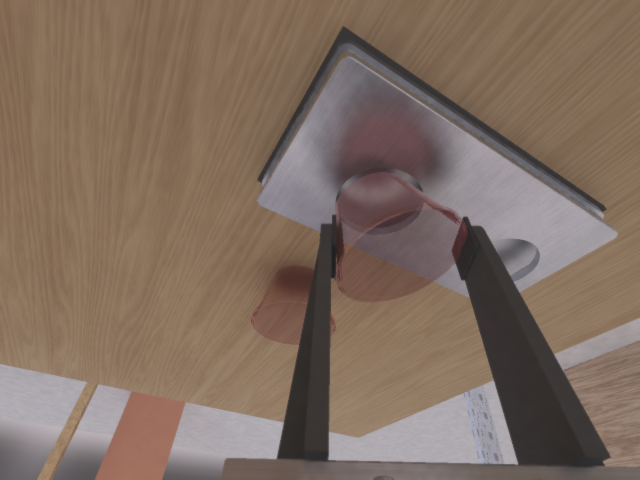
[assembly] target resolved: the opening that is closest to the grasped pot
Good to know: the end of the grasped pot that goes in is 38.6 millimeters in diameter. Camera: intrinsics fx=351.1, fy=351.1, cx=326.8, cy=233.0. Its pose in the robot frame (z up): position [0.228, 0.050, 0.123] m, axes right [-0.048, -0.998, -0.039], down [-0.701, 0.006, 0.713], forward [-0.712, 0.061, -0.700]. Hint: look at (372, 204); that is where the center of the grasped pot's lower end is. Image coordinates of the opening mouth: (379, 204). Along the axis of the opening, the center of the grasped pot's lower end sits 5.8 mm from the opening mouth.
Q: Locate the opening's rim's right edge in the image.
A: (424, 199)
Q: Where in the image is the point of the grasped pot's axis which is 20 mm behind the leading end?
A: (387, 232)
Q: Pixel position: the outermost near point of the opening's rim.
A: (376, 168)
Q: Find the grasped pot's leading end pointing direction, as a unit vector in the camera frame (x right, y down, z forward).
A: [-0.26, -0.69, 0.68]
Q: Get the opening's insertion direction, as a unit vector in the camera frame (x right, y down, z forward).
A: [0.04, -0.71, 0.70]
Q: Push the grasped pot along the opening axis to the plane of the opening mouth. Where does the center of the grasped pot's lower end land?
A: (371, 197)
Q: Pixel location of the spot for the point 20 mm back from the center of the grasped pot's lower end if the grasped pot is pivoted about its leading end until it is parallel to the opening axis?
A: (374, 233)
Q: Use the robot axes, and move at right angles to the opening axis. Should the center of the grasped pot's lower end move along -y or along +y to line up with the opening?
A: -y
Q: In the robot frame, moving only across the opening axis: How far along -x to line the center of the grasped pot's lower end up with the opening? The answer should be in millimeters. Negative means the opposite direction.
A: 4.7
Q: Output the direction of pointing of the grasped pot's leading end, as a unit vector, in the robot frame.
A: [0.02, 0.29, -0.96]
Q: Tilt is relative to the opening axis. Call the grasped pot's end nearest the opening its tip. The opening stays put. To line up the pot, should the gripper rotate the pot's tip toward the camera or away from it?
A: Rotate the tip 3° away from the camera.
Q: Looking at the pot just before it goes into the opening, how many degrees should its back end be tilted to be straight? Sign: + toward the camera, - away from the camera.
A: +3°
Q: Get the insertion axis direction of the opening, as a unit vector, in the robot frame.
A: [0.00, 0.00, -1.00]
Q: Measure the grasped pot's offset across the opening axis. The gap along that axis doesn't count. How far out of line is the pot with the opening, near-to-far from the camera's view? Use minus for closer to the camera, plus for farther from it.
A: -5.1 mm
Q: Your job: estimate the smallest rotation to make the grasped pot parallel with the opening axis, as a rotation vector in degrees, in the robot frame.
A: [-17, 1, 0]
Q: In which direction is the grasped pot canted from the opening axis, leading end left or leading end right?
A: left
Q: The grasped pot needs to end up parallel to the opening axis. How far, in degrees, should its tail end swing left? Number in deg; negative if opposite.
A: 17
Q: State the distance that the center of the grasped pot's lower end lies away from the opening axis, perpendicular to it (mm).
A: 6.2
